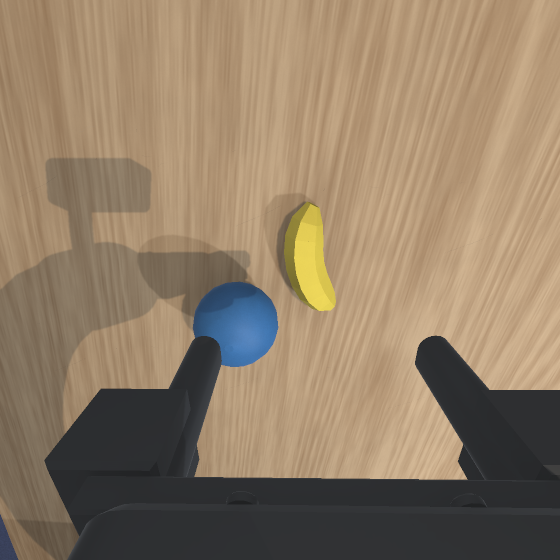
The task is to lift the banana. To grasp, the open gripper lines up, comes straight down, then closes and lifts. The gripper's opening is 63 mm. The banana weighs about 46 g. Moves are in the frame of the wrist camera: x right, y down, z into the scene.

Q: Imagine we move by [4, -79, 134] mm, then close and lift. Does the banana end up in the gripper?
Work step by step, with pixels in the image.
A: Open fingertips: [261, 209] and [342, 208]
Their height above the table: 11 mm
Way in: clear.
The fingers overlap it by 10 mm from their tips.
They meet a corner or a slope.
That's too steep for friction to hold.
Answer: No

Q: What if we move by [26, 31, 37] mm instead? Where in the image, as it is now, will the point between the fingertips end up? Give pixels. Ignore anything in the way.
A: [364, 400]

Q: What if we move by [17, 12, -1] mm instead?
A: [370, 391]
